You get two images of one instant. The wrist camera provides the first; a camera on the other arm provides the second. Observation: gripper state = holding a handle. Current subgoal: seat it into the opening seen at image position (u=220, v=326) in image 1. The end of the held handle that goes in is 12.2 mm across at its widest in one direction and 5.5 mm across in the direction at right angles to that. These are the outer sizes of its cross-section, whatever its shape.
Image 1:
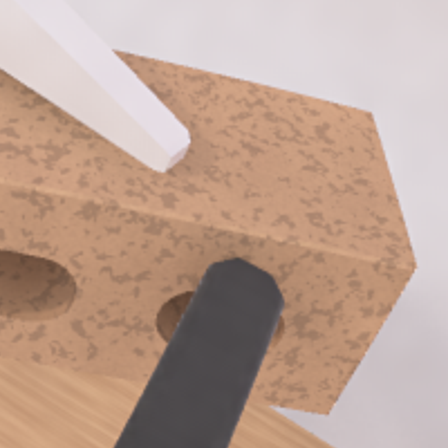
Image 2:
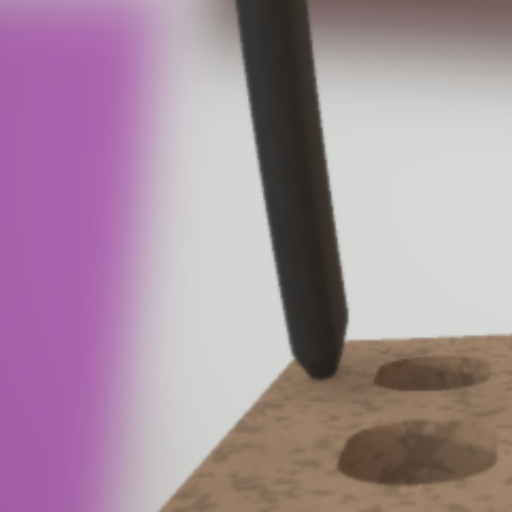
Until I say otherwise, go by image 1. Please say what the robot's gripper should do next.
Tilt the handle's back end 18.0° to the right and 10.4° away from the viewer, pivoting on its leading end. Twist it 4.8° anticlockwise, as seen from its back end. Move the handle 5.3 mm to the left and 11.4 mm away from the viewer. Then guide it straight in.
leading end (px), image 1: (251, 274)
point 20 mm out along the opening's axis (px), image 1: (228, 429)
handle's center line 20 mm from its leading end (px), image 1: (213, 358)
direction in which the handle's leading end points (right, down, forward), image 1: [0.38, -0.57, 0.73]
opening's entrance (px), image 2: (432, 372)
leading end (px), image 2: (325, 362)
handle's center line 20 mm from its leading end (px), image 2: (300, 206)
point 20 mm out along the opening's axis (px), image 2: (424, 200)
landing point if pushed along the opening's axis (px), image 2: (326, 374)
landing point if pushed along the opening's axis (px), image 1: (250, 267)
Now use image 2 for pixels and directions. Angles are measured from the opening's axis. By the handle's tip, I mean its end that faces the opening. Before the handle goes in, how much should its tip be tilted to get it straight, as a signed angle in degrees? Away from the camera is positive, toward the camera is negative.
-20.3°
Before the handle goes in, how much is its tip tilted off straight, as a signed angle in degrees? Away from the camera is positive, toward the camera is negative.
+20.3°
